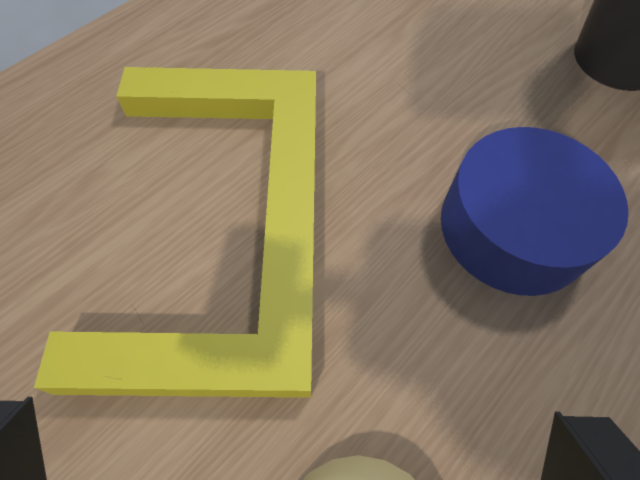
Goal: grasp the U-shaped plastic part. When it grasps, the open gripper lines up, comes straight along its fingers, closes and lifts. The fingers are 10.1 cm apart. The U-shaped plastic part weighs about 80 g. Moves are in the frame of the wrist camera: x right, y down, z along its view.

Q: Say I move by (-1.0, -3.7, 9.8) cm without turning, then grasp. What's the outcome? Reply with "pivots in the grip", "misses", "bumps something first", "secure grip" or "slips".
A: secure grip

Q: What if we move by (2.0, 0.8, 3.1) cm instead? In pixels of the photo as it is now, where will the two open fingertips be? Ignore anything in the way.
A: (186, 420) and (564, 430)

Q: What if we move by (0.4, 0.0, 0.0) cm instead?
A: (63, 441) and (566, 454)

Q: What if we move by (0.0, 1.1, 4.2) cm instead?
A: (126, 418) and (476, 428)

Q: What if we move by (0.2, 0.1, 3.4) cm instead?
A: (122, 391) and (493, 401)

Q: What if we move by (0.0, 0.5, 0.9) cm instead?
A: (63, 447) and (525, 460)

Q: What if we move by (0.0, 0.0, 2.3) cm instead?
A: (95, 402) and (501, 413)
